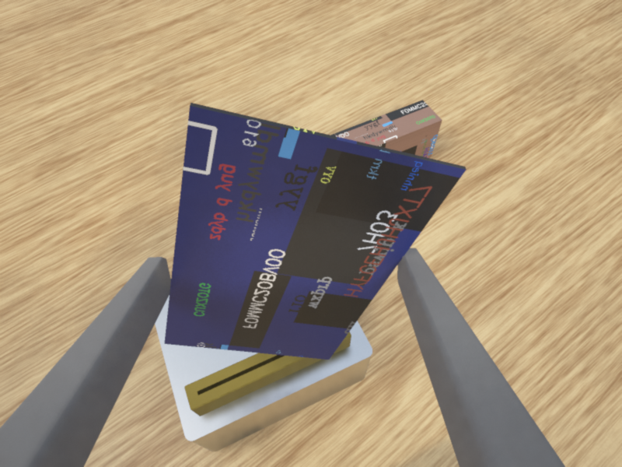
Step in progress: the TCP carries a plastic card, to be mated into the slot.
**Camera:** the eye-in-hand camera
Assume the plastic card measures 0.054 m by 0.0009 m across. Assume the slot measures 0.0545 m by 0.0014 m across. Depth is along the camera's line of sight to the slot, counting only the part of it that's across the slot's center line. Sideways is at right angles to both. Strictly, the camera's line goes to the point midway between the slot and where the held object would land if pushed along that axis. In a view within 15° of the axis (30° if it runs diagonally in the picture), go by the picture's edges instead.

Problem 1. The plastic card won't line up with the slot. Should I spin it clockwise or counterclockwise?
Spin it 23.1° counterclockwise.
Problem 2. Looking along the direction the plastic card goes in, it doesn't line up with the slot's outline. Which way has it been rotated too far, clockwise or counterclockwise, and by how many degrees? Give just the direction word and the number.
clockwise 23.1
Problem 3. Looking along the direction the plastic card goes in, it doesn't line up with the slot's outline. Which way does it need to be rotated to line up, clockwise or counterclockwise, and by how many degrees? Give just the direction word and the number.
counterclockwise 23.1
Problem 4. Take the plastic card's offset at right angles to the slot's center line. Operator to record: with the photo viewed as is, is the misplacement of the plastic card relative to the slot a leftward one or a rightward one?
Leftward
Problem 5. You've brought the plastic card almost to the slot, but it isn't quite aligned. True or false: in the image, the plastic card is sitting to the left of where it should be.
True
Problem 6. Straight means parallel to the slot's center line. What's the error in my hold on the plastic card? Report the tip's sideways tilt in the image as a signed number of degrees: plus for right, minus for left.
-21.3°
